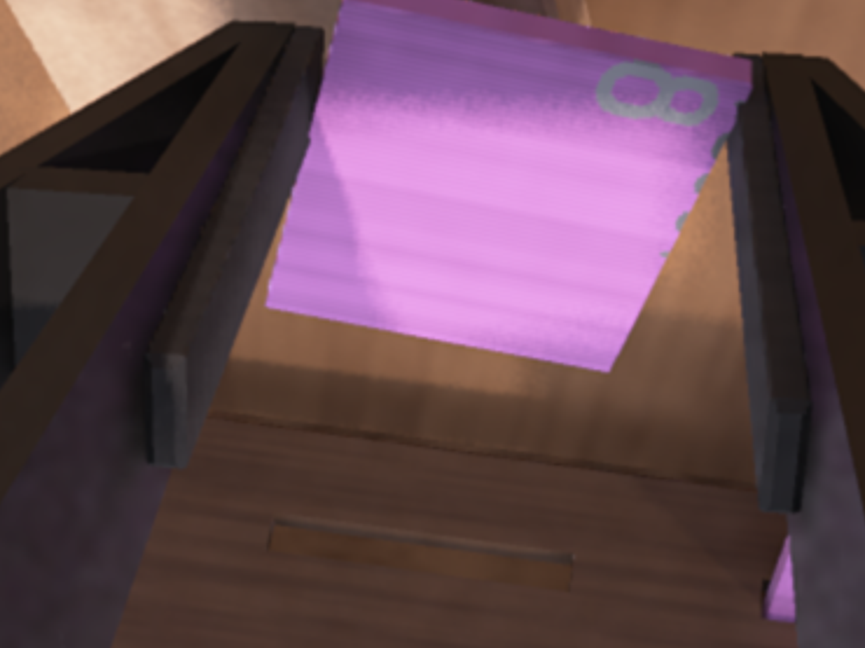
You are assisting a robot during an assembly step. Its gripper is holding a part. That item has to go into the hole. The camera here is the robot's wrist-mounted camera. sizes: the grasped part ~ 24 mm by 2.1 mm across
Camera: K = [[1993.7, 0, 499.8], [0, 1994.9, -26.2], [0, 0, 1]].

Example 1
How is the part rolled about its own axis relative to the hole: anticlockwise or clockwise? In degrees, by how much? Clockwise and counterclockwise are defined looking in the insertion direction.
anticlockwise, 2.3°

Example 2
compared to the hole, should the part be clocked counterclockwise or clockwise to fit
clockwise

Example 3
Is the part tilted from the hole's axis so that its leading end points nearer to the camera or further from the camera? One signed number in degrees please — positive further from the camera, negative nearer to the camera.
-1.6

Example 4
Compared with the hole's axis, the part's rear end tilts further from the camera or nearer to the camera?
further

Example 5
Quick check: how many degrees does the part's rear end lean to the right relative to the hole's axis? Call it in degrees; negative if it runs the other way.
9.8

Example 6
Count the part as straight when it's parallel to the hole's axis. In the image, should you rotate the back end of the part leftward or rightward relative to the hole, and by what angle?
Leftward, 9.8°

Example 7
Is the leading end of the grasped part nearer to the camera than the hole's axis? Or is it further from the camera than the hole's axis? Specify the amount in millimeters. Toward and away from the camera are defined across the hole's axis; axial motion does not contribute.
nearer, 0.8 mm

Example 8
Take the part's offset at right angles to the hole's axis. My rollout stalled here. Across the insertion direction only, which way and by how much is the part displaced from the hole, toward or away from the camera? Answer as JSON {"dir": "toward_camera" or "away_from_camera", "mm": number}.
{"dir": "toward_camera", "mm": 0.8}
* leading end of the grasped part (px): (439, 328)
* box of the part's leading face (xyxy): [265, 282, 609, 373]
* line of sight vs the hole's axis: 25.1°
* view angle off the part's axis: 34.1°
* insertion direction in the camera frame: [-0.05, 0.66, 0.75]
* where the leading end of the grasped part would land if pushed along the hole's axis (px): (426, 561)
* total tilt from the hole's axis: 9.9°
